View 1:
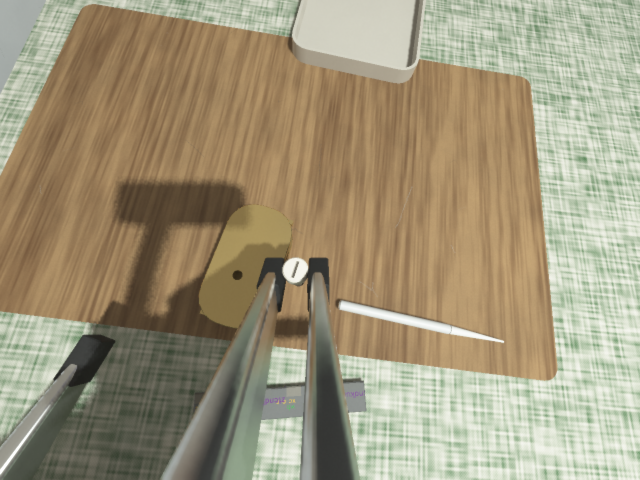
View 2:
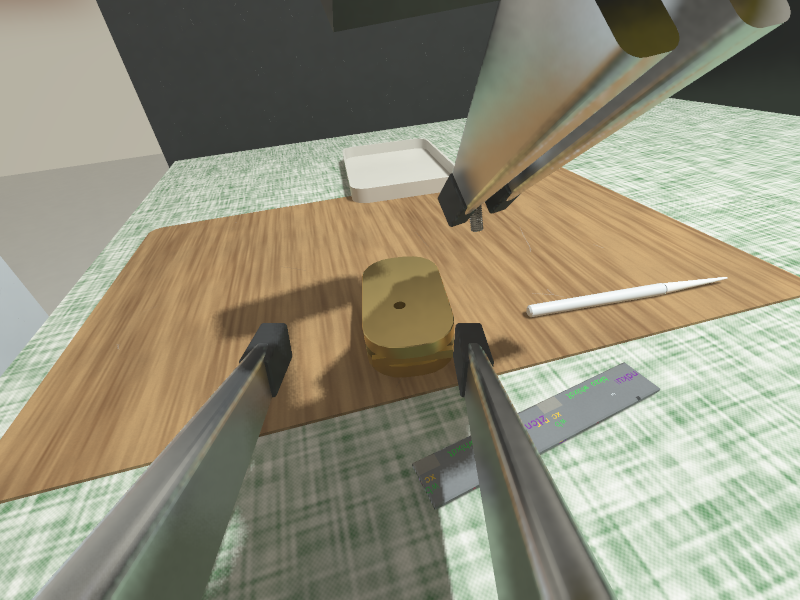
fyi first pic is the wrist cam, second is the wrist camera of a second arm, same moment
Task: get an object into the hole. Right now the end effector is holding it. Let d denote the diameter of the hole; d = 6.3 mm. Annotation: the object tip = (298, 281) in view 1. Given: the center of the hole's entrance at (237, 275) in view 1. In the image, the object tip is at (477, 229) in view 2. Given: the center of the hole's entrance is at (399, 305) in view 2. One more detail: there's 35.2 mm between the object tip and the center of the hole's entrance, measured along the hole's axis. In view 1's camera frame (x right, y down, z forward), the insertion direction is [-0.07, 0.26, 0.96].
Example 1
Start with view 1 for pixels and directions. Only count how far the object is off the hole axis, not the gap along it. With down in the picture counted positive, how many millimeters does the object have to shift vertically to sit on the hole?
-7.4 mm
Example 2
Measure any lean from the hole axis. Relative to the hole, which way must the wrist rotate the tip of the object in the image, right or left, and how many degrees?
Left, 4 degrees
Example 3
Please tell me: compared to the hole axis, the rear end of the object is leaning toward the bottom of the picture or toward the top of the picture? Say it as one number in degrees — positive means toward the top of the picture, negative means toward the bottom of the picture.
+6
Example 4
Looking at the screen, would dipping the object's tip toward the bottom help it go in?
No
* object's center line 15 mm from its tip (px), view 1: (296, 273)
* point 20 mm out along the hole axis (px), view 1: (229, 270)
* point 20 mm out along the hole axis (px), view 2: (396, 271)
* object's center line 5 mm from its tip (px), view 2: (476, 219)
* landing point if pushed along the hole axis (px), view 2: (474, 291)
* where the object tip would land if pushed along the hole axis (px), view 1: (298, 287)
